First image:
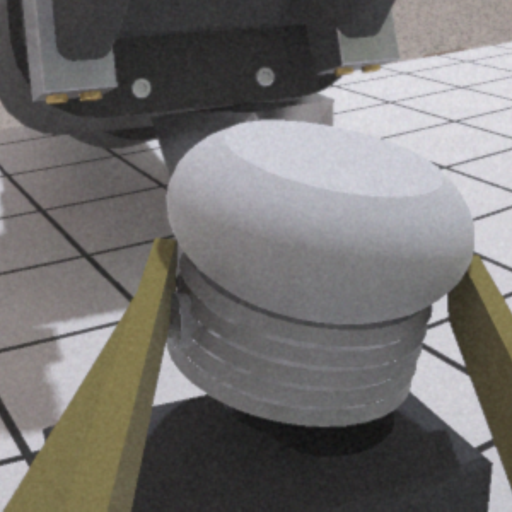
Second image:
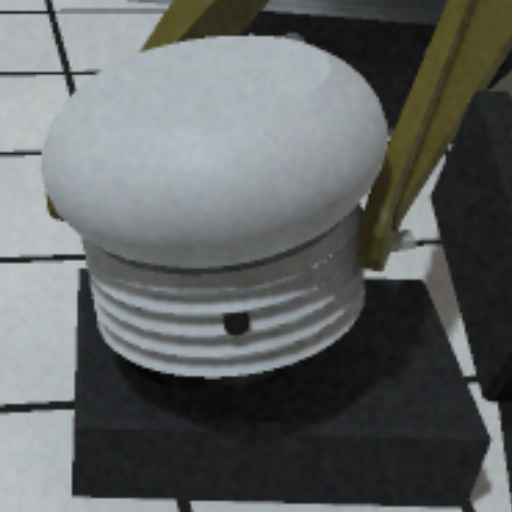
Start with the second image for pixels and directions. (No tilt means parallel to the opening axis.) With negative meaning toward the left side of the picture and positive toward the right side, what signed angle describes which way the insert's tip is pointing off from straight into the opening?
+13°
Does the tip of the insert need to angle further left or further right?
Further left
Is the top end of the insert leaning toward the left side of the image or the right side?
Left side
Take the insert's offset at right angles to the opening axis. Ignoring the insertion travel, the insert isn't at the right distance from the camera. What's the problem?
It's too close to the camera.
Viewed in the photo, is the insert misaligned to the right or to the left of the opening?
Right
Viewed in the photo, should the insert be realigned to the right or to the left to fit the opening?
Left
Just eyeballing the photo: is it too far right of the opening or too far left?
It's too far right.
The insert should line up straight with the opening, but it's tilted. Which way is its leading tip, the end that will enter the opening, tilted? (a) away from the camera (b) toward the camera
b
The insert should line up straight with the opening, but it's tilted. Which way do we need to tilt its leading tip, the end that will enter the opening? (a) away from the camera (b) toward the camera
a
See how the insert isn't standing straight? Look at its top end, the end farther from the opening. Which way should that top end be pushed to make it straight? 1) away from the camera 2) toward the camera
2
